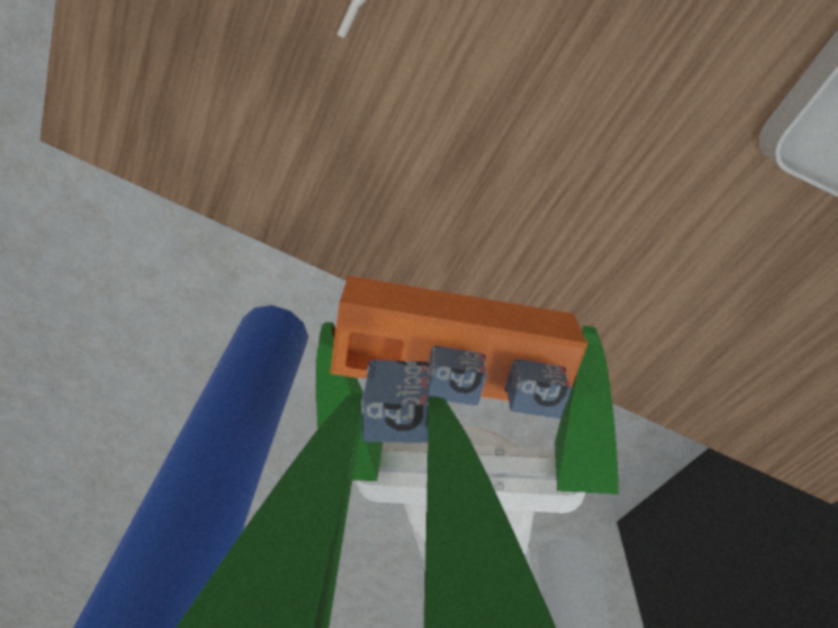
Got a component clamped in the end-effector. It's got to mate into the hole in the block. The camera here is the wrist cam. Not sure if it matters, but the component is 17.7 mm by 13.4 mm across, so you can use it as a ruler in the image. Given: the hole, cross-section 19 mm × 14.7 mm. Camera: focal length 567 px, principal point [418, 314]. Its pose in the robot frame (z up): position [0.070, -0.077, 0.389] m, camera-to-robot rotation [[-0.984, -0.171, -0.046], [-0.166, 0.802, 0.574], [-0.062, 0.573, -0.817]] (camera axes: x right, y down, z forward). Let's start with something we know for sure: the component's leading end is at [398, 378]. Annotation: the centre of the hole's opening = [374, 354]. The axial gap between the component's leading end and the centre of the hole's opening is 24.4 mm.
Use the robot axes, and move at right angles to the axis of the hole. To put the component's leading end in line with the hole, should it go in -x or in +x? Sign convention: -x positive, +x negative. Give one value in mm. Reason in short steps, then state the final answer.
Move right ≈ -8.9 mm, along [-1.00, -0.02, -0.02]
Move away from the camera ≈ 8.3 mm, along [-0.03, 0.99, 0.13]
x: -8.9 × -1.0 + 8.3 × -0.03 = 8.7 mm
=> -8.7
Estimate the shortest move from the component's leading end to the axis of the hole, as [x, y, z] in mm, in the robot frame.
[8.7, 8.4, 1.2]
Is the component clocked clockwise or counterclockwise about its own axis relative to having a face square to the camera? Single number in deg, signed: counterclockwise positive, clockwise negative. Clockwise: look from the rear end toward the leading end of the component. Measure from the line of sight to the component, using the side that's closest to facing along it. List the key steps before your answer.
Across its leading end, its midline runs from [371, 377] to [426, 378]
Square to the camera, that would run from [371, 375] to [426, 380]
So it's rolled about 4° counterclockwise
=> 4
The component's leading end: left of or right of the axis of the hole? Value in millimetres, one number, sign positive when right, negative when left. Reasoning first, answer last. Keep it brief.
Leading end at [398, 378], hole at [374, 354]
Gap along the axis ≈ 24.4 mm
Pushed straight in, it lands at [403, 337]
Its miss has a component of 26.1 px right
Scale that way ≈ 2.94 px/mm
Offset = 26.1 / 2.94 = 8.9 mm
=> 8.9
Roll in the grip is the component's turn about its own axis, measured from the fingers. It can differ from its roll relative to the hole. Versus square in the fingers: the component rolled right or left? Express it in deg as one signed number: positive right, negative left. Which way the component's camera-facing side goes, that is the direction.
0
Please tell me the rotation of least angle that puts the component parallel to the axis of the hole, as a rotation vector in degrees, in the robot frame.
[1, 1, 0]
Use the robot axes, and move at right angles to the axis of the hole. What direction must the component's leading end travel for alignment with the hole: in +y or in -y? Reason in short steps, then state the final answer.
Move right ≈ -8.9 mm, along [-1.00, -0.02, -0.02]
Move away from the camera ≈ 8.3 mm, along [-0.03, 0.99, 0.13]
y: -8.9 × -0.02 + 8.3 × 0.99 = 8.4 mm
=> +y
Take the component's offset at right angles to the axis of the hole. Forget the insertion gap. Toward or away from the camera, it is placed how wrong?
Too much toward the camera
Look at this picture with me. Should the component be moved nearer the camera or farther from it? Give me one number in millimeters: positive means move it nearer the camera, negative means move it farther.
-8.3 mm
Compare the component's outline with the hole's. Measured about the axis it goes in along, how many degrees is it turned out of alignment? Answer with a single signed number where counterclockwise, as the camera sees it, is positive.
+9 degrees
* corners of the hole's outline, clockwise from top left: [349, 331], [404, 340], [398, 375], [344, 367]
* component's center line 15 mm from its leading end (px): [396, 410]
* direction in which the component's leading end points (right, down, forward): [0.02, -0.49, 0.87]
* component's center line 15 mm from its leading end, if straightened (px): [395, 409]
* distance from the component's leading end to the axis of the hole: 12.1 mm
